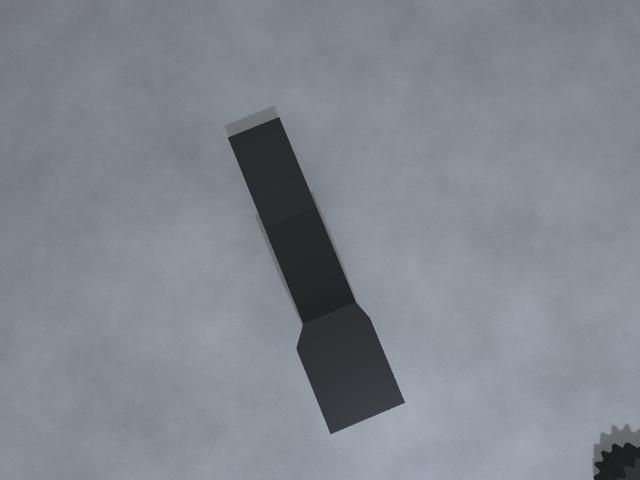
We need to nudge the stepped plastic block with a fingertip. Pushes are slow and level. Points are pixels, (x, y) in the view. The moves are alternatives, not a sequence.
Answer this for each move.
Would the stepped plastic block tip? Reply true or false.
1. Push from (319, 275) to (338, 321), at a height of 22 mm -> false
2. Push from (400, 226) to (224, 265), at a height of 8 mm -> false
